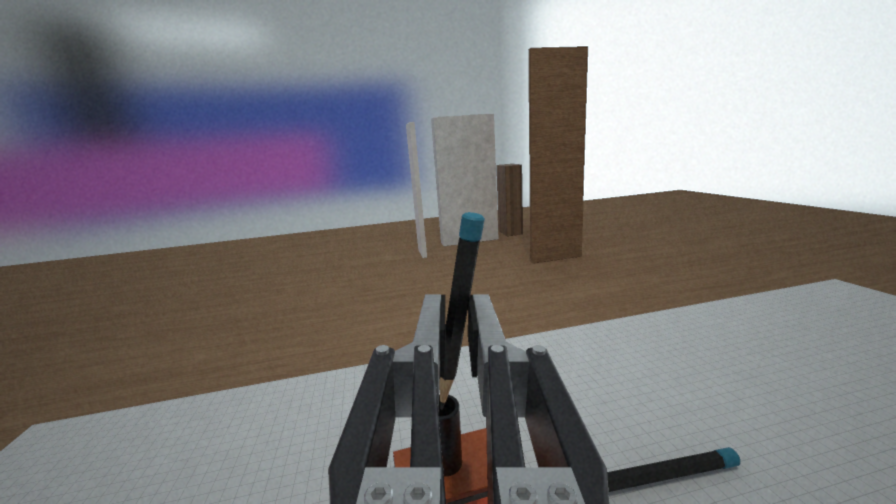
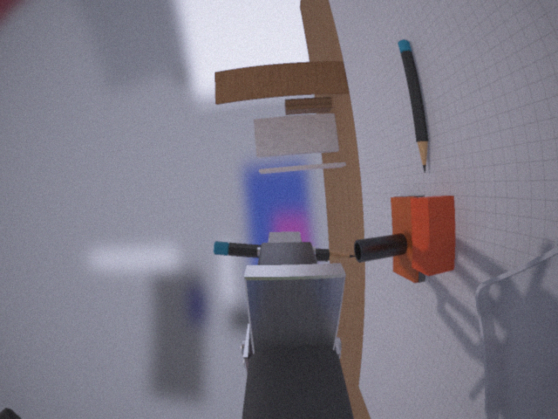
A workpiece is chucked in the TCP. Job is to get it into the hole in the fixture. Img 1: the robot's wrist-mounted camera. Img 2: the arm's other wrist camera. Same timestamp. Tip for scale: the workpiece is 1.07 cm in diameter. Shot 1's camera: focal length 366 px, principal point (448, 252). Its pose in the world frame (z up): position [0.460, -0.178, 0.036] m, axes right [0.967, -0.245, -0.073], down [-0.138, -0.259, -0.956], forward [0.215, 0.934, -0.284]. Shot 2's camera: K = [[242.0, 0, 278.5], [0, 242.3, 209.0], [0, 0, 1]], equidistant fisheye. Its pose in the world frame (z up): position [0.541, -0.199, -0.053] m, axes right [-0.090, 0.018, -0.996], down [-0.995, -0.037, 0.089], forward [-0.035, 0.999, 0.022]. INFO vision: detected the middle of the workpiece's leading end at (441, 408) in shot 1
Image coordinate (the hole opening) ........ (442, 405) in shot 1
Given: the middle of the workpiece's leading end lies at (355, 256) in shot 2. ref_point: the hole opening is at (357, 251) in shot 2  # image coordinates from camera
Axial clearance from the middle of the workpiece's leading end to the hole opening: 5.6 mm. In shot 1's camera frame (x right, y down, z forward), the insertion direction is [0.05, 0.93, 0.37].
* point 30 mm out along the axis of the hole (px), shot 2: (325, 255)
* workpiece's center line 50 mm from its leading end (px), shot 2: (297, 253)
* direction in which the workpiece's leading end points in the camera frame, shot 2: [0.99, 0.09, 0.12]
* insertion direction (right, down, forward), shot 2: [0.99, -0.09, 0.07]

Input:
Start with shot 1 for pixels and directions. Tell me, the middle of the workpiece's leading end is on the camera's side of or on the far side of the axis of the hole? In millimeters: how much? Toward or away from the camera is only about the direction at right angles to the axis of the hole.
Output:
camera's side, 8.0 mm

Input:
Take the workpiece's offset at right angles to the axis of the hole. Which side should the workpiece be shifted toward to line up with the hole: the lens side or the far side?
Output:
the far side

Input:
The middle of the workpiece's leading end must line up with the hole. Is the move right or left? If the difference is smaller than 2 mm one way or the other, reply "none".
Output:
none
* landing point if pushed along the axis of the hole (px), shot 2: (361, 255)
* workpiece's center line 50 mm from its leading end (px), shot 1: (453, 335)
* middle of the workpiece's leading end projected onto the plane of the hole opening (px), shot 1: (442, 416)

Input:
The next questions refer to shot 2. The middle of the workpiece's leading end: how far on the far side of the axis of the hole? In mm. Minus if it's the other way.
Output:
-7.0

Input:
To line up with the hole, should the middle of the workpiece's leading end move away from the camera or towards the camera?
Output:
away
